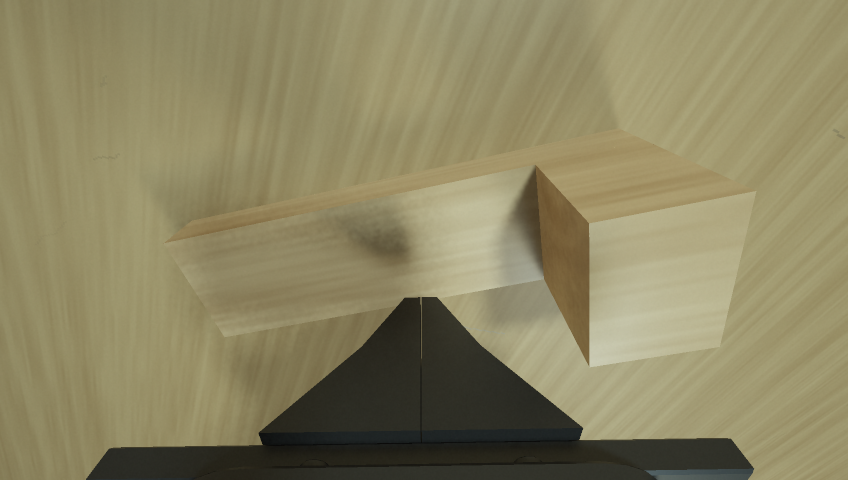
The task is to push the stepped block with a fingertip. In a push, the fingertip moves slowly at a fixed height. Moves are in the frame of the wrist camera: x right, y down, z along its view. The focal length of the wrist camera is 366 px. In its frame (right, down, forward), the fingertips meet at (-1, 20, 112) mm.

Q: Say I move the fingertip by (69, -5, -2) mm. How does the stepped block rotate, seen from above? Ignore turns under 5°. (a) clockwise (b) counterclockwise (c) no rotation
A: b

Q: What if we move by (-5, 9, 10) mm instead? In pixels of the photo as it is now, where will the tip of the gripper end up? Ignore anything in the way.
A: (406, 329)

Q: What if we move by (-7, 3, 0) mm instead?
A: (399, 316)

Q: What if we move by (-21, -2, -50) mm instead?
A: (295, 348)

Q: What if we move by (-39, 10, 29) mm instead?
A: (321, 318)
